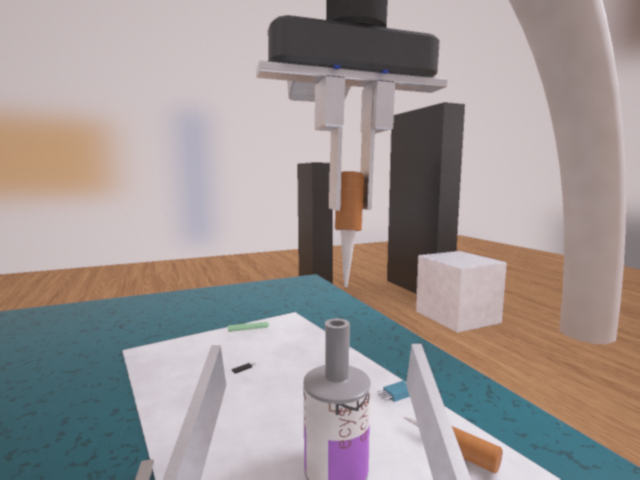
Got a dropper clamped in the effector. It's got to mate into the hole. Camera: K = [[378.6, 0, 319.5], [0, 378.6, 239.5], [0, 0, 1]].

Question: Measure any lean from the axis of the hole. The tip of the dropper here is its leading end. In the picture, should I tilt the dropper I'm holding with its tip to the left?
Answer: No

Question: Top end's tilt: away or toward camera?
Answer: away

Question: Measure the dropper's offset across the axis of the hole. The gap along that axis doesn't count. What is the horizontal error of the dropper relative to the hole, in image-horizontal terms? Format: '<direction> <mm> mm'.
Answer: right 6 mm
